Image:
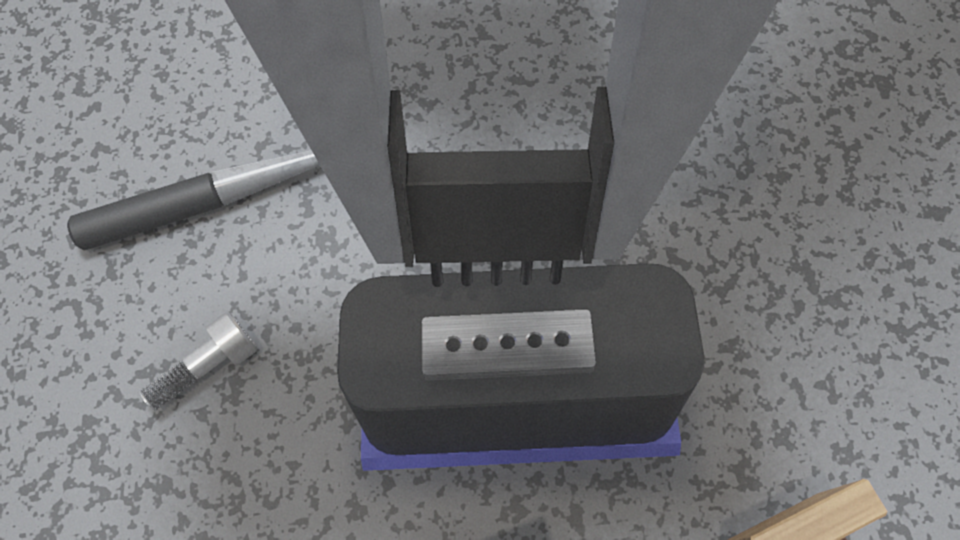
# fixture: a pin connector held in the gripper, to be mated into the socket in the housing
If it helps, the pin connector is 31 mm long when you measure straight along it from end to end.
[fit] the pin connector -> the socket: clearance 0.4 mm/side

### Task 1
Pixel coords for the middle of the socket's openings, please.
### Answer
[507, 341]
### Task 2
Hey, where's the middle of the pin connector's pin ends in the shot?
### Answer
[496, 281]
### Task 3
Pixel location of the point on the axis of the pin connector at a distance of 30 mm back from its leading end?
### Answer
[498, 169]
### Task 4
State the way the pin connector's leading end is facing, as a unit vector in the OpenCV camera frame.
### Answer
[0.00, 0.55, 0.84]
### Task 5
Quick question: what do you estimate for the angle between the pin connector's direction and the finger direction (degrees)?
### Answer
0.0°
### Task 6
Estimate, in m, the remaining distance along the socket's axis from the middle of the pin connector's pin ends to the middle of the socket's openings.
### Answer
0.0156 m
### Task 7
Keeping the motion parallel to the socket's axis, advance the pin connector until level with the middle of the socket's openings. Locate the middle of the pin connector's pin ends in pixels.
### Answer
[497, 317]
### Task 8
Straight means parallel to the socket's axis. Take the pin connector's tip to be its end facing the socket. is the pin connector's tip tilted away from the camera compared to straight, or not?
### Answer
no
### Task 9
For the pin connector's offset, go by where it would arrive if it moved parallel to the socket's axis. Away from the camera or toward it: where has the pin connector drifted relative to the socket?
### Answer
Away from it
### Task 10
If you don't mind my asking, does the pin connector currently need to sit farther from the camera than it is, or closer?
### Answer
closer
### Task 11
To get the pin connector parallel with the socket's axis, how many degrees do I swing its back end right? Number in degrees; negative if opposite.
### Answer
-1.3
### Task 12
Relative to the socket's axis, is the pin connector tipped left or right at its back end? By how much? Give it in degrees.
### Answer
right, 1.3°
